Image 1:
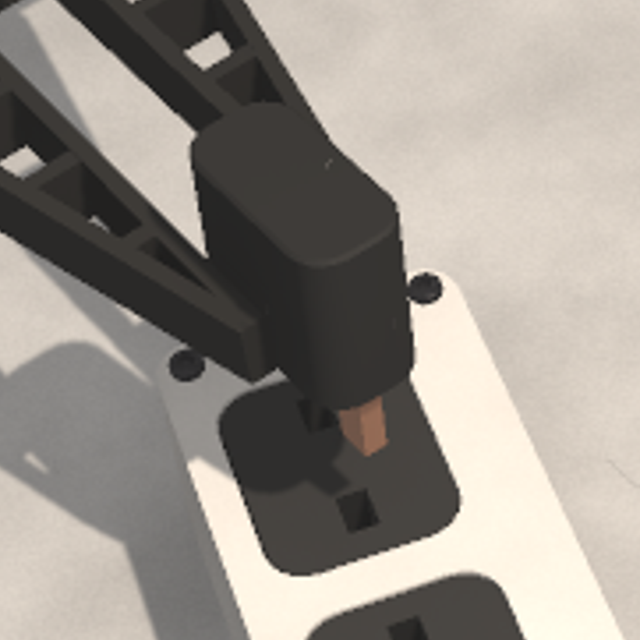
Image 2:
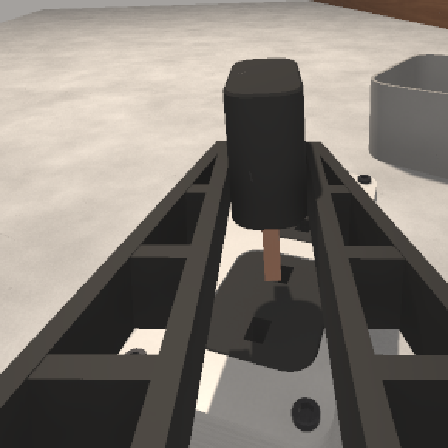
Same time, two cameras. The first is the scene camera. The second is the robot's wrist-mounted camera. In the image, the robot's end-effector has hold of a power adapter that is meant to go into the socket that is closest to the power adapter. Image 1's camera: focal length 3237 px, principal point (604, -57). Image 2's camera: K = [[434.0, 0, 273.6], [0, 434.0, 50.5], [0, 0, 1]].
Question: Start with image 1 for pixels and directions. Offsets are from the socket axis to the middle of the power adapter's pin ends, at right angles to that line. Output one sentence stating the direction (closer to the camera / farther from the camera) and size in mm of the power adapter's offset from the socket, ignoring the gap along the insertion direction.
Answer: The power adapter is 1 mm closer to the camera.

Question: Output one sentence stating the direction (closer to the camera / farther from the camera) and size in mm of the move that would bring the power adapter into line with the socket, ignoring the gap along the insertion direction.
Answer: Move it 1 mm farther from the camera.

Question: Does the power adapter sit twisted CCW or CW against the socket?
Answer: It sits twisted 18° CCW.
